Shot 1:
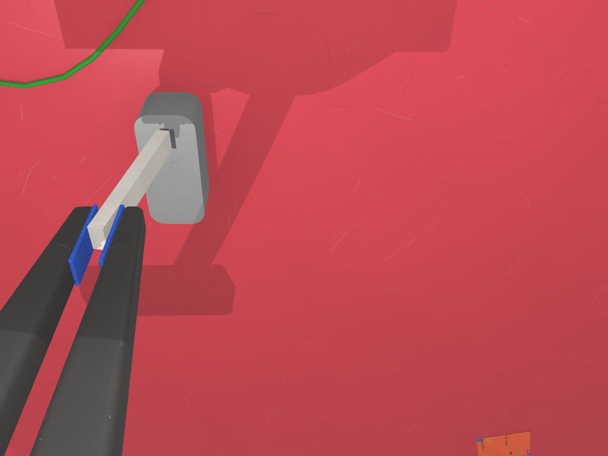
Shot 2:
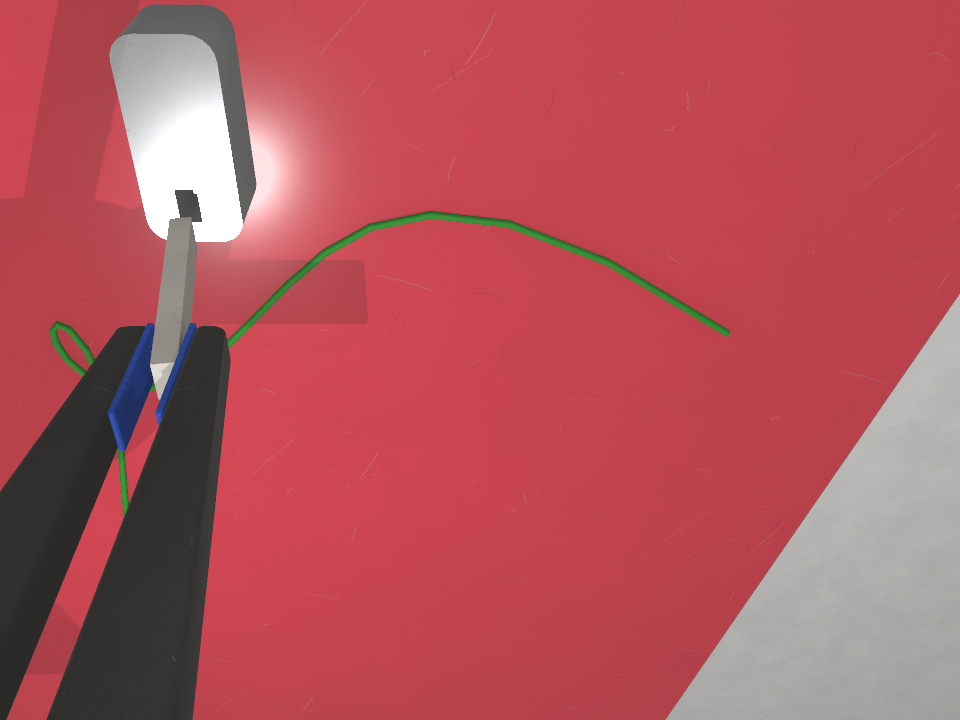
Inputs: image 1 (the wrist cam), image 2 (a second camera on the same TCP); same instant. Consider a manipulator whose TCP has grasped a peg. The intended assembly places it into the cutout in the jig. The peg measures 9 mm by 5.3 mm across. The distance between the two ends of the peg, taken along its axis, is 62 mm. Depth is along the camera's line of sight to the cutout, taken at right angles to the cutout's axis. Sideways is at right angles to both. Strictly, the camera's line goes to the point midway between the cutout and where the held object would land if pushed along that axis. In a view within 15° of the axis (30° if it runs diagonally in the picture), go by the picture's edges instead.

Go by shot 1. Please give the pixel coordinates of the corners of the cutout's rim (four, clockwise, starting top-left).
[159, 128], [173, 128], [176, 148], [162, 148]

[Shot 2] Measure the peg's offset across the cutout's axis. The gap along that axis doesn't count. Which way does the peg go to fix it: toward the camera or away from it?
Toward the camera, 3.3 mm.

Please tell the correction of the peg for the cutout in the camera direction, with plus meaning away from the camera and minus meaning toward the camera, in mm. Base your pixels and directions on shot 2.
-3.3 mm

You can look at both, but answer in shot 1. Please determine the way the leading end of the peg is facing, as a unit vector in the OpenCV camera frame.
[0.16, -0.62, 0.77]

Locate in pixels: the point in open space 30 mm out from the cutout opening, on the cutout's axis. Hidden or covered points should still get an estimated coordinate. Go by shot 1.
[155, 178]

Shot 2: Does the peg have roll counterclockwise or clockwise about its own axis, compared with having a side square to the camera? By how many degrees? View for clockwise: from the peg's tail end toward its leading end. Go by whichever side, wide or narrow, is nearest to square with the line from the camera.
Counterclockwise, 15 degrees

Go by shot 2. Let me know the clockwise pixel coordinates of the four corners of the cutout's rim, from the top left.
[174, 189], [196, 189], [202, 221], [180, 221]

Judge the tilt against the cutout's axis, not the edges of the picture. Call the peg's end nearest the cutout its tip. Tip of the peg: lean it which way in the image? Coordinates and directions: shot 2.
Right

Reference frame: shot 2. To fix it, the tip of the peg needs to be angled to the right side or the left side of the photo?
It needs to be angled to the right side.

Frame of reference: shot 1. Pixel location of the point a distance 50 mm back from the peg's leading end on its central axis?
[113, 215]

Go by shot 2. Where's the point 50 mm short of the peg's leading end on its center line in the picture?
[171, 346]

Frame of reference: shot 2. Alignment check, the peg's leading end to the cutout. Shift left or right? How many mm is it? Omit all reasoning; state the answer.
Left, 1.7 mm

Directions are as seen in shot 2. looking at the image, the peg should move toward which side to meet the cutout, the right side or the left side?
the left side

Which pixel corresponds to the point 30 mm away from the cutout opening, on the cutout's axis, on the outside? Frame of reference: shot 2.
[159, 268]

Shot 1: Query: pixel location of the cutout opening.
[168, 138]

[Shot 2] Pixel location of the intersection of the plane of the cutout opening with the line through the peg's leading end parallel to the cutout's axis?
[190, 218]

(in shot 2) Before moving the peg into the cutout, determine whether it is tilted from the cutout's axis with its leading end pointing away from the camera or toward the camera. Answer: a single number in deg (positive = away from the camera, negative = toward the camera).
+6

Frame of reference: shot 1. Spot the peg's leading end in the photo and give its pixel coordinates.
[164, 140]

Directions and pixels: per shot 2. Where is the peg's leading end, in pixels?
[183, 233]

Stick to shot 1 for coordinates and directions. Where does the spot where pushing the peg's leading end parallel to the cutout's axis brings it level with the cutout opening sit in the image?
[167, 130]

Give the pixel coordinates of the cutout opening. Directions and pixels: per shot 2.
[188, 205]

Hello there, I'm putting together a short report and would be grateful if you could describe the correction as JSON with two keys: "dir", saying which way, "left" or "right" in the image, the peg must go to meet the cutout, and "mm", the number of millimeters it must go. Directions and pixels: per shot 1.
{"dir": "right", "mm": 1.3}

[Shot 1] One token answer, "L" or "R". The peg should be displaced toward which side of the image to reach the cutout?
R
